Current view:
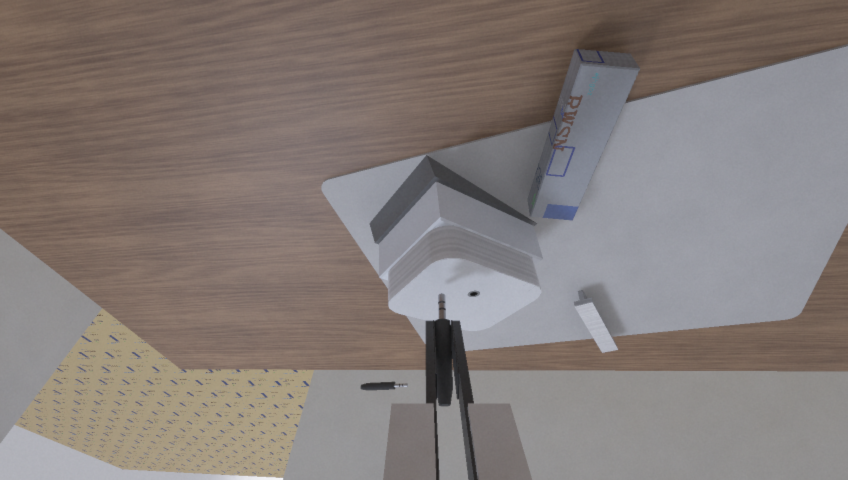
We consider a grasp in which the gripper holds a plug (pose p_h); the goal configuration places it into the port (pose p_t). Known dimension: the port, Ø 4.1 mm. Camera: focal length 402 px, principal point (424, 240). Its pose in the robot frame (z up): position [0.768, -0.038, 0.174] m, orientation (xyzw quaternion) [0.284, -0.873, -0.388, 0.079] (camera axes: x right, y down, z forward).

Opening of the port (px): (473, 293)
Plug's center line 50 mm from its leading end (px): (444, 404)
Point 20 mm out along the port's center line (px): (479, 330)
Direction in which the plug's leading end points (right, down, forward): [0.00, -0.83, 0.55]
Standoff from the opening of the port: 5 mm
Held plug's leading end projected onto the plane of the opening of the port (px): (440, 285)
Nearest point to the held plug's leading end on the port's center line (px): (475, 302)

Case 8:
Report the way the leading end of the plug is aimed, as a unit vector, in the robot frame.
[0.16, -0.10, -0.98]

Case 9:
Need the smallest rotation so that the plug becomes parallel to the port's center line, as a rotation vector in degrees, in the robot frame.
[6, -1, 1]

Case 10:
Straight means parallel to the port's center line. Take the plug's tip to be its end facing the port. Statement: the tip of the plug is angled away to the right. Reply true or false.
true

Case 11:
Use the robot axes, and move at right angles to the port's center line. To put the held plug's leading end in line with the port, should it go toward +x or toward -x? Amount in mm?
-x, 20 mm

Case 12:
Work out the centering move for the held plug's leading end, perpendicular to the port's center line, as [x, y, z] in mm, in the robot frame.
[-19.7, -1.3, -3.5]

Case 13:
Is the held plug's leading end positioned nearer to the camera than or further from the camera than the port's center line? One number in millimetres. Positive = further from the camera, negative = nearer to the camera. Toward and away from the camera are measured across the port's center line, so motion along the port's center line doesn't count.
-12

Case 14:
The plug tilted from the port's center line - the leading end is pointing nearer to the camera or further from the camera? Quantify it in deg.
Nearer, 4 deg

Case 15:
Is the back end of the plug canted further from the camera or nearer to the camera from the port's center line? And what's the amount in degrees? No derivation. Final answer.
Further, 4 deg

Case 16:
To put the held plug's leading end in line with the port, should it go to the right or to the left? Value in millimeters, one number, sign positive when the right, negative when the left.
16

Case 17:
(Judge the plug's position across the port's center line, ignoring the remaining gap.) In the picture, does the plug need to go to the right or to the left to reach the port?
It needs to go to the right.
